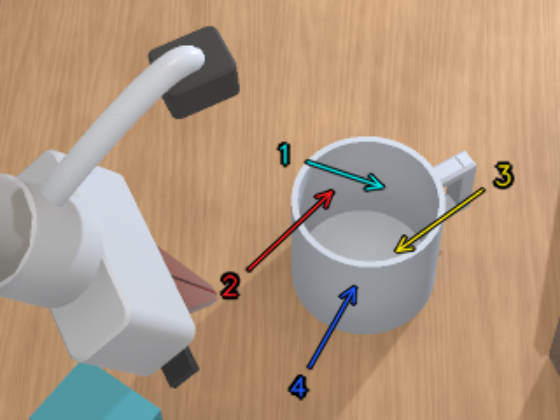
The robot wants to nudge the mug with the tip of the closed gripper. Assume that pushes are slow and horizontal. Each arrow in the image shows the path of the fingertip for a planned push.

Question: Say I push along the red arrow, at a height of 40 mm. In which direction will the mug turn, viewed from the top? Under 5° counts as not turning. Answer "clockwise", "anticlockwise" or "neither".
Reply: clockwise
